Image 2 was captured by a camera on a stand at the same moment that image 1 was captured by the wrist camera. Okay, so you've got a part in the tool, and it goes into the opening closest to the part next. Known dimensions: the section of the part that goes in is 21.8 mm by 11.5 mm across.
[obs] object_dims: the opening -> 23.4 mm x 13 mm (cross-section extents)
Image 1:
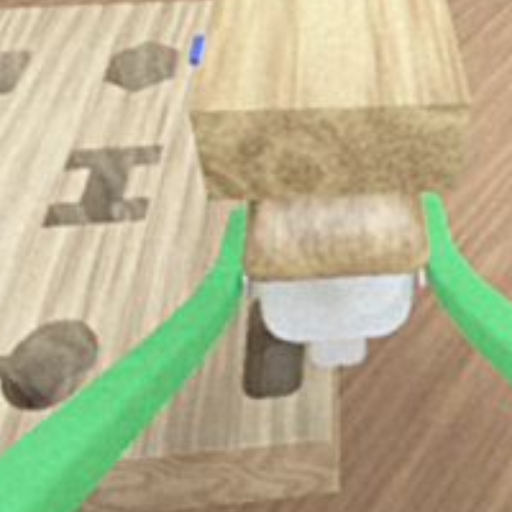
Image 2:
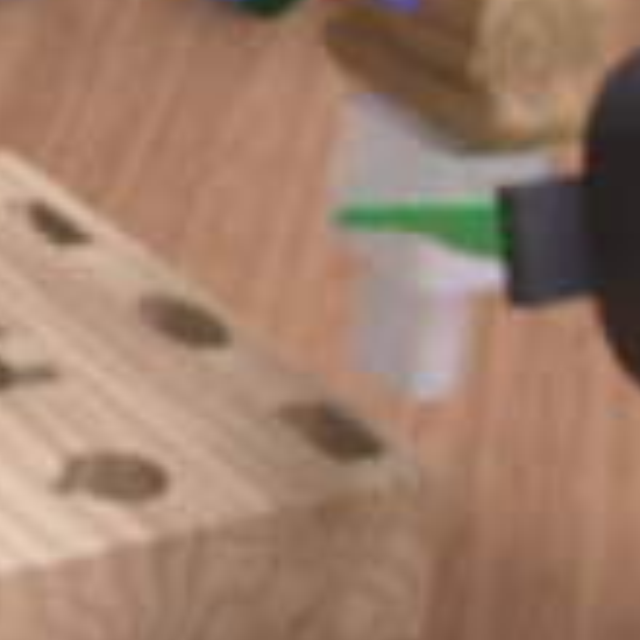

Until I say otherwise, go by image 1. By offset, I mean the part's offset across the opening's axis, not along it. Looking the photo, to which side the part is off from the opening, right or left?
Right
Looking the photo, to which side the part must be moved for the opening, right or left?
Left
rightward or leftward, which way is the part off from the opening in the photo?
rightward
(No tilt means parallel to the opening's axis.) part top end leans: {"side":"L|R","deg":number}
{"side":"R","deg":3}
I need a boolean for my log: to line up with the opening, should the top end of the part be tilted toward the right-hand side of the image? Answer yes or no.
no
